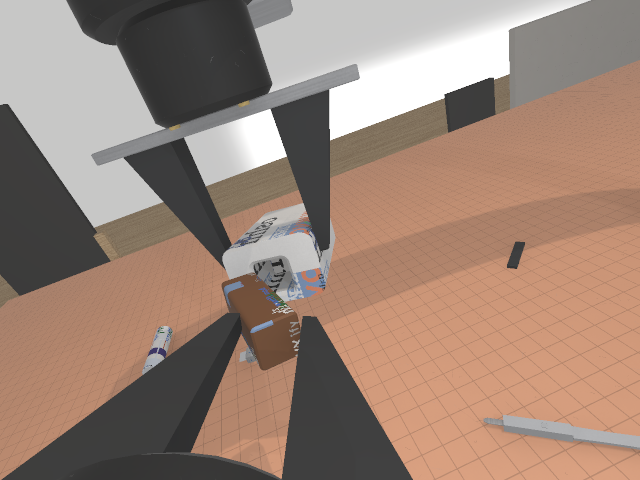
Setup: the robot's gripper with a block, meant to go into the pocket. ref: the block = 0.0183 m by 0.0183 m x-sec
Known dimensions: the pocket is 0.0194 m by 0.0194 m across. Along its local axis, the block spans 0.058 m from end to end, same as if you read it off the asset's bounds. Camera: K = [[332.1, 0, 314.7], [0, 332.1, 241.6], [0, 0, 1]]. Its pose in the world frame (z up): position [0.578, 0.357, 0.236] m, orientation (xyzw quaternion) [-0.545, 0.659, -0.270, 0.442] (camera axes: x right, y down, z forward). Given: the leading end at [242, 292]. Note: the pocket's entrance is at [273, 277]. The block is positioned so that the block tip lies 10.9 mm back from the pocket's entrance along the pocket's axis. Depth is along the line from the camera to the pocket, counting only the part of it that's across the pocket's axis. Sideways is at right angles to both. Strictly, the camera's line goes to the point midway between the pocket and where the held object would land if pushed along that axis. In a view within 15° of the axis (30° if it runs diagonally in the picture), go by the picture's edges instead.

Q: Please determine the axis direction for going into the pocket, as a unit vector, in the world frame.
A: [0.98, -0.09, -0.19]
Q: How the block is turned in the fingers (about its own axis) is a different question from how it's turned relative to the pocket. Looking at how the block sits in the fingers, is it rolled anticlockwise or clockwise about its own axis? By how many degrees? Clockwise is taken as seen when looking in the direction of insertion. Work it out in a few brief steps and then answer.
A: Across its leading end, its midline runs from [226, 298] to [257, 287]
Square in the fingers, that would run from [225, 294] to [257, 290]
So it's rolled about 14° anticlockwise
So: 14° anticlockwise
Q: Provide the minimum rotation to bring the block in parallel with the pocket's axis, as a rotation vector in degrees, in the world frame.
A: [-6, 2, -33]
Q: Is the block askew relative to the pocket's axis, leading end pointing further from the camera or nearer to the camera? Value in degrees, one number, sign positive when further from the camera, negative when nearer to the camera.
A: 25
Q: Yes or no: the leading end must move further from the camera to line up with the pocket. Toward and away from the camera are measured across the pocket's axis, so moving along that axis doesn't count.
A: no
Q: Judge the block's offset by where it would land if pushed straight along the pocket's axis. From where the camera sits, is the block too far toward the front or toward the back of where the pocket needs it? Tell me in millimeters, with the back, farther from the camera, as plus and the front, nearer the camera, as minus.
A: +10.8 mm
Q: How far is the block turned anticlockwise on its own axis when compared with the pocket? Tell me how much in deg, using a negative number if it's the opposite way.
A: -6
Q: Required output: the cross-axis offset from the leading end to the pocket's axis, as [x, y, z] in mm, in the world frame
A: [-1.3, -14.6, 0.1]
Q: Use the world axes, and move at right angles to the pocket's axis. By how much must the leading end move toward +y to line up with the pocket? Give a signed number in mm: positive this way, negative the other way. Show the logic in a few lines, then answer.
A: Move to the right ≈ 9.8 mm, along [-0.20, -0.66, -0.72]
Move further from the camera ≈ -10.8 mm, along [-0.06, 0.75, -0.66]
y: 9.8 × -0.66 + -10.8 × 0.75 = -14.6 mm
So: -14.6
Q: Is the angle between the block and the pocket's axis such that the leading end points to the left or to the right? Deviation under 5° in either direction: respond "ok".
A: left
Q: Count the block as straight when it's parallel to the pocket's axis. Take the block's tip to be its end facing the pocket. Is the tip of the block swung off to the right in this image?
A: No.
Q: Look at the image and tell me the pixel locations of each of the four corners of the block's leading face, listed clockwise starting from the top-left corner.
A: [222, 283], [253, 272], [261, 301], [230, 312]
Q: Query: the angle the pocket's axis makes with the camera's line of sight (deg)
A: 29
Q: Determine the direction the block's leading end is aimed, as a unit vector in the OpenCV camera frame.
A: [-0.43, -0.18, 0.88]
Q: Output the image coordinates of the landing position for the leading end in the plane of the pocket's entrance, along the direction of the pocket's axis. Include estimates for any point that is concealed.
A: [248, 283]
